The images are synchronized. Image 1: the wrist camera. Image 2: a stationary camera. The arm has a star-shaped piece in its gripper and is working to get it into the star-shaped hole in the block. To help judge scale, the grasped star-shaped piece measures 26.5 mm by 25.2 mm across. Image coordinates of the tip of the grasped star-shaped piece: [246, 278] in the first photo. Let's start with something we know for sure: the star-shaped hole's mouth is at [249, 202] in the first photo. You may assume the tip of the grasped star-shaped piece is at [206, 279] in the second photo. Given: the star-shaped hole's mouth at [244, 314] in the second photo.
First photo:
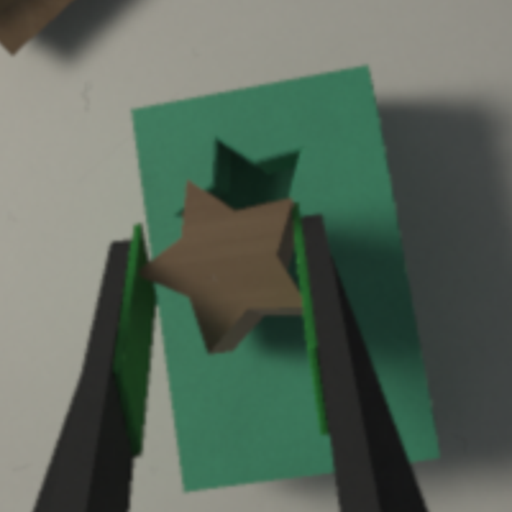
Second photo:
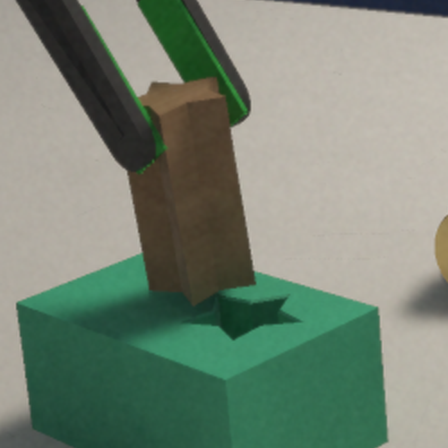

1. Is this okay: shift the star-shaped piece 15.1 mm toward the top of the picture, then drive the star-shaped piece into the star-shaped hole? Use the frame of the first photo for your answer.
Not yet. Swing the star-shaped piece's back end 5° to the left, pivoting on its leading end. Then make that move, and push it straight in.

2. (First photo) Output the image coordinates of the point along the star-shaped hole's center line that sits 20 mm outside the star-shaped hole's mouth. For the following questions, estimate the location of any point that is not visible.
[232, 190]

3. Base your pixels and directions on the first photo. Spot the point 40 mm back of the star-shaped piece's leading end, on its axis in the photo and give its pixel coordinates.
[229, 265]

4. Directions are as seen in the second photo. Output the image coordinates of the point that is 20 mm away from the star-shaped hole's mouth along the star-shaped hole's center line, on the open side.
[236, 233]

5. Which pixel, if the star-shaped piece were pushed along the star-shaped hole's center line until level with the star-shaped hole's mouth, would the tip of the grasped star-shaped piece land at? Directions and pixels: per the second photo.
[207, 297]

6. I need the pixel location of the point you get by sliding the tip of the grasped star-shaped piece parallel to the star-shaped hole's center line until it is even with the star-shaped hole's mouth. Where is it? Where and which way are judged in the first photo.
[250, 279]

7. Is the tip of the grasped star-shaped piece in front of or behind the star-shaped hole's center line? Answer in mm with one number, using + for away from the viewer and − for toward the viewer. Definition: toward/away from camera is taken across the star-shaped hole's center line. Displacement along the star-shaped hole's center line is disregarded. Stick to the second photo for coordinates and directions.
+12.7
